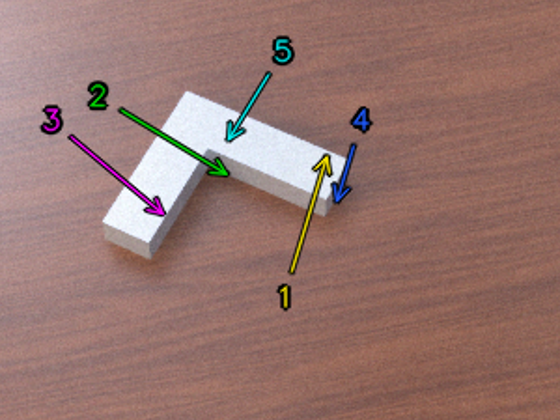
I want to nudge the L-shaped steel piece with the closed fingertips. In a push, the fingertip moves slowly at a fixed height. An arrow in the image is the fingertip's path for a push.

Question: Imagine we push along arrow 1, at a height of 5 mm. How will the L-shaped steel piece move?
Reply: It slides, and turns counterclockwise by about 30° (seen from above).
